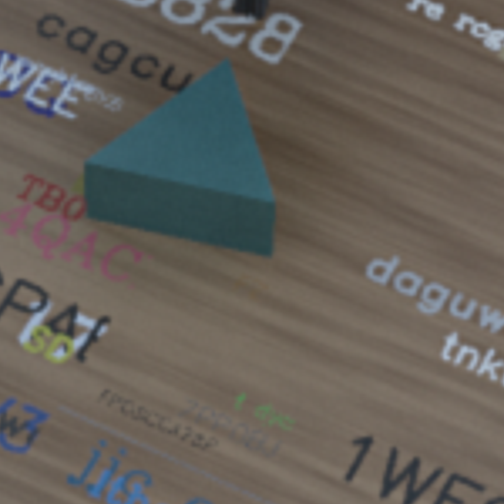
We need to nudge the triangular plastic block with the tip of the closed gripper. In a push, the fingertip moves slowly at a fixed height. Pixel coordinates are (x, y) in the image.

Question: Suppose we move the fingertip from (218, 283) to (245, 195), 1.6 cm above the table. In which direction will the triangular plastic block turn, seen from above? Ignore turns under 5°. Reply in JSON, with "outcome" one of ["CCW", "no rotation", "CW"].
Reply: {"outcome": "CCW"}
